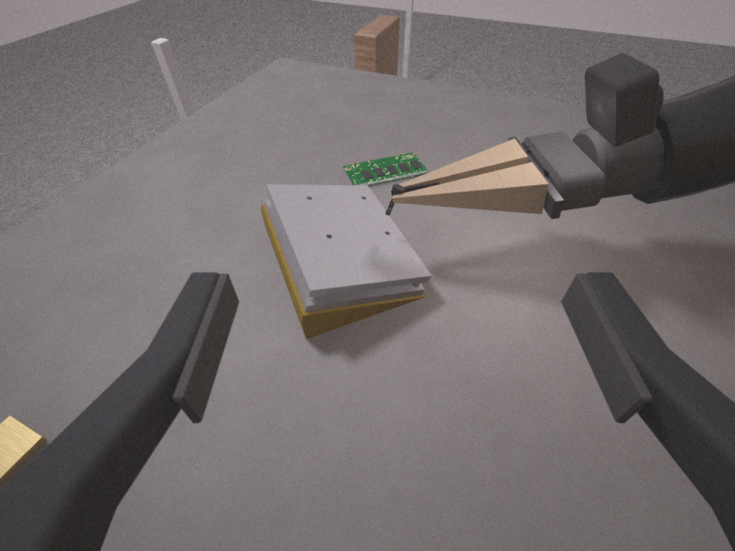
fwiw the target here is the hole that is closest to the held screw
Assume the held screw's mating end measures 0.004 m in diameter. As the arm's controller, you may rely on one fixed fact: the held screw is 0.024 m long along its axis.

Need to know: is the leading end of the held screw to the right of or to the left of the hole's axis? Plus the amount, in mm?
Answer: 5.2 mm left
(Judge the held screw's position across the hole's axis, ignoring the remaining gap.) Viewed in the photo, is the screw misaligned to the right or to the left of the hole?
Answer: Left
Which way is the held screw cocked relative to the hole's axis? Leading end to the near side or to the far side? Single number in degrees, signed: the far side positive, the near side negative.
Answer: -4
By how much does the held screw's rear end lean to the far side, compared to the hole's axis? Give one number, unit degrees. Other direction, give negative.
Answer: 4
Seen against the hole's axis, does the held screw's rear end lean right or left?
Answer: Right
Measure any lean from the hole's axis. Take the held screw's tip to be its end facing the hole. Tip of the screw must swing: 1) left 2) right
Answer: 2
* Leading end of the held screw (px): (387, 214)
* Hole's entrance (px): (387, 233)
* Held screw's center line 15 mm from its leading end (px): (394, 198)
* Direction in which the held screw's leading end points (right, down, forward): [-0.33, 0.74, 0.59]
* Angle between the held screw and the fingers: 62°
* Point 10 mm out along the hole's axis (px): (391, 223)
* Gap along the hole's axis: 16.7 mm
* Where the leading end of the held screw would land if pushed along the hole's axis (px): (381, 231)
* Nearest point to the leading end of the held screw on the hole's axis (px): (393, 216)
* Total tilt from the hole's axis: 5°
